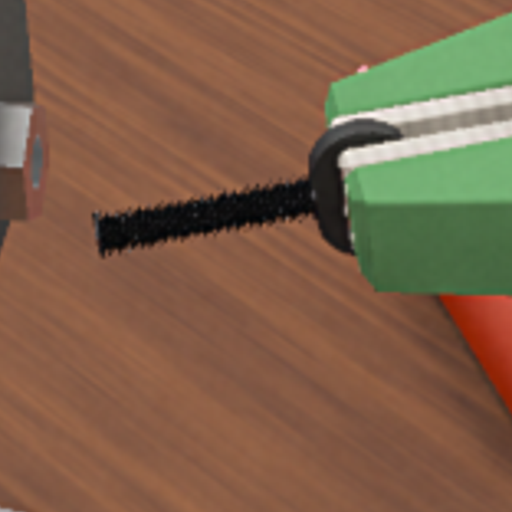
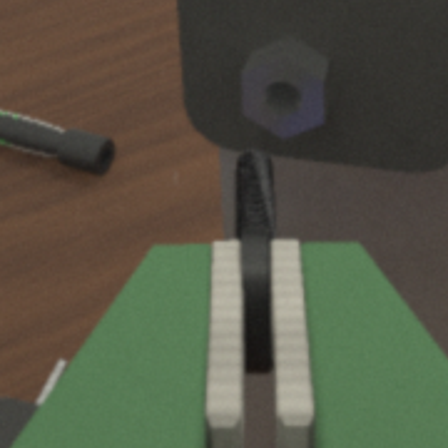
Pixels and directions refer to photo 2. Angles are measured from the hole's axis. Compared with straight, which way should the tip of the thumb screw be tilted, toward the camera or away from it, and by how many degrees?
Toward the camera, 11°
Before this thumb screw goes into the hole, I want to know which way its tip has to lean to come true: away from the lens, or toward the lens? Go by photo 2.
Toward the lens
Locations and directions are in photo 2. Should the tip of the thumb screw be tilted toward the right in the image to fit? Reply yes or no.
yes
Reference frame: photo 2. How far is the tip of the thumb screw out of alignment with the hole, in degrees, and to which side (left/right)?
11 degrees, left
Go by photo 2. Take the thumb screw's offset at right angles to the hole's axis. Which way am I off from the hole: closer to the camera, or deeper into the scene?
Deeper into the scene.
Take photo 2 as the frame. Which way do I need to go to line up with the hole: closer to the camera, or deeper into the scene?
Closer to the camera.
